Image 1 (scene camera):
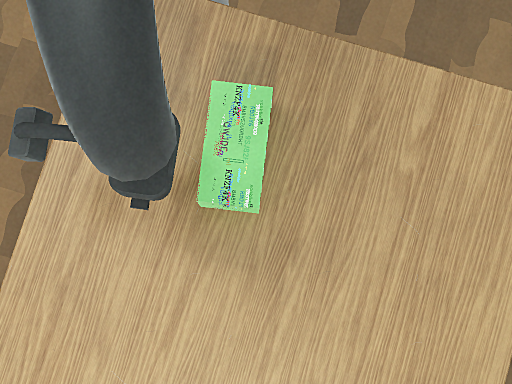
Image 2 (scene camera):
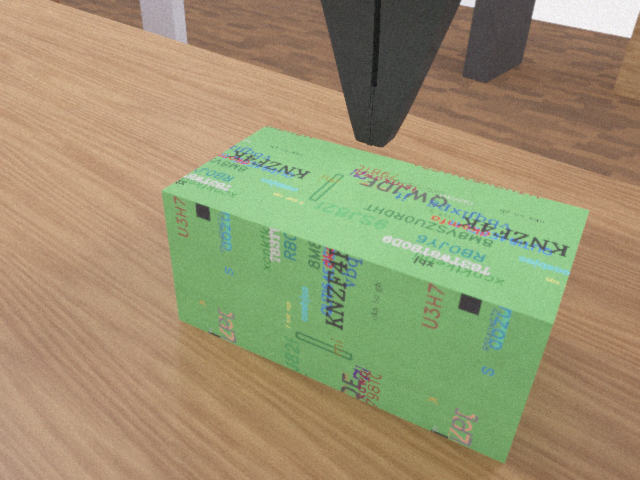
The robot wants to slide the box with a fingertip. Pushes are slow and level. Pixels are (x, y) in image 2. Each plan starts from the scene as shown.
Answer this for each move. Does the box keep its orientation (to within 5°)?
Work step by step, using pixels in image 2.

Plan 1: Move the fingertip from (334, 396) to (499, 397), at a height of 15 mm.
Center of mass: (367, 269)
Looking along the push, its line passes 47 mm right of the center of mass.
Pushing on the right turns it counterclockwise.
Answer: No

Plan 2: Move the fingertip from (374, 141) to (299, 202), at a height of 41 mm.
Center of mass: (367, 269)
Looking along the push, its line passes 36 mm right of the center of mass.
Pushing on the right turns it counterclockwise.
Answer: No

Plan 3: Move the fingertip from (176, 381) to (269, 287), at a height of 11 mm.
Center of mass: (367, 269)
Looking along the push, its line passes 37 mm left of the center of mass.
Pushing on the left turns it clockwise.
Answer: No
